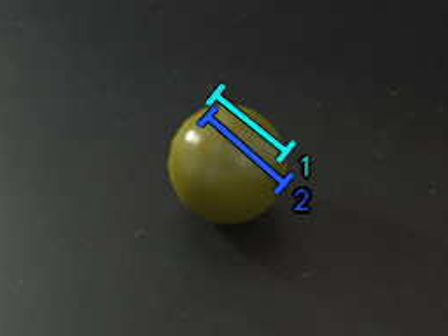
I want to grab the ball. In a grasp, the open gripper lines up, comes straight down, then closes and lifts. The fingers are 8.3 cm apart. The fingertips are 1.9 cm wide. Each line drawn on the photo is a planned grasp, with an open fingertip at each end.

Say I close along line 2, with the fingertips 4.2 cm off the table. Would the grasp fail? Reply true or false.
false
